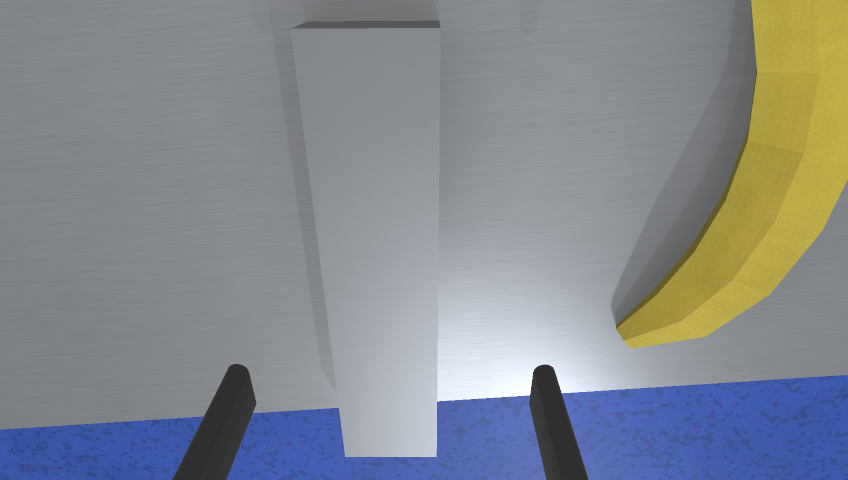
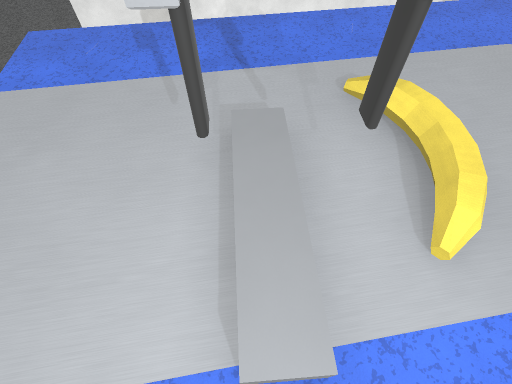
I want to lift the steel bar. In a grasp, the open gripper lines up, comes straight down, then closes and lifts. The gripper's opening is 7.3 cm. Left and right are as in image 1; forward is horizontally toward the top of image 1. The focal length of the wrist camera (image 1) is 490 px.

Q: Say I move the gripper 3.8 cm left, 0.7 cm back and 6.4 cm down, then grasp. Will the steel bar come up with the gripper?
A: No.

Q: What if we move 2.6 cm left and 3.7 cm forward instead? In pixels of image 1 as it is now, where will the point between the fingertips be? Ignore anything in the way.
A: (272, 263)

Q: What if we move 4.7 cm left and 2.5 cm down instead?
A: (246, 323)
